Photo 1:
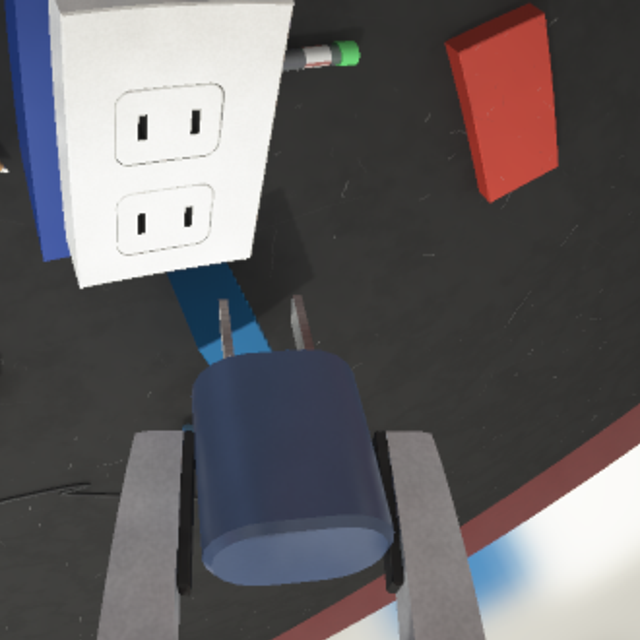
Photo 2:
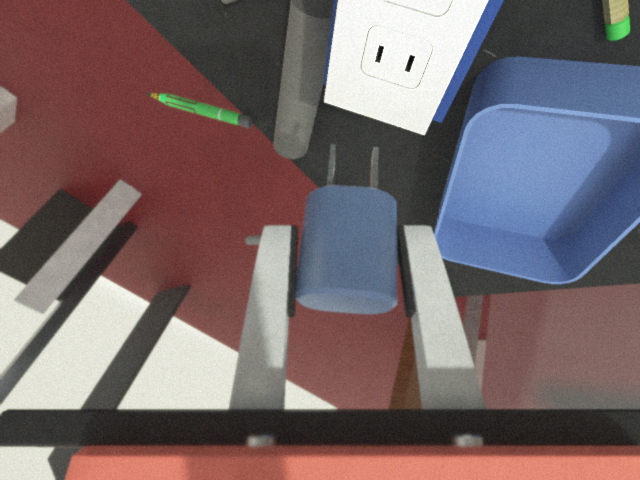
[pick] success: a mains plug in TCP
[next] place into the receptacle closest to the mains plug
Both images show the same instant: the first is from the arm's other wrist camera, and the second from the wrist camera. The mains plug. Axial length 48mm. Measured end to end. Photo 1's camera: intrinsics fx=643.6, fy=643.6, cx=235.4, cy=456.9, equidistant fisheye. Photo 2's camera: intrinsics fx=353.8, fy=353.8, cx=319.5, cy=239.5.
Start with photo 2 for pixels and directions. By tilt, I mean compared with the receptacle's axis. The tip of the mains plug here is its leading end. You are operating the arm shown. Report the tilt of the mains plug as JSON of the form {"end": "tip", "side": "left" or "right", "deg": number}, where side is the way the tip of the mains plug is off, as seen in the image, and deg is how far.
{"end": "tip", "side": "left", "deg": 16}
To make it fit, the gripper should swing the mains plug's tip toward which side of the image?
Right
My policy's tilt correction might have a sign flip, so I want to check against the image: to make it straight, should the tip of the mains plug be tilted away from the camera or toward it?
The tip should be tilted away from the camera.
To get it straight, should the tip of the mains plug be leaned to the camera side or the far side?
Lean it 3° to the far side.
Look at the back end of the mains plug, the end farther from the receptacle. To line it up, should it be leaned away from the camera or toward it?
Toward it
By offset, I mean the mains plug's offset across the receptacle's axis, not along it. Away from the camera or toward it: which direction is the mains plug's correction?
Away from the camera.
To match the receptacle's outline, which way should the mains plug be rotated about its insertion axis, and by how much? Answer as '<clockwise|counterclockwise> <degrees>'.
clockwise 6
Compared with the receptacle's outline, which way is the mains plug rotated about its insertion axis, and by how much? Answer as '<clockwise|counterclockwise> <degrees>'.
counterclockwise 6
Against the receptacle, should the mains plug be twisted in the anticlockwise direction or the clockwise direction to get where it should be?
clockwise
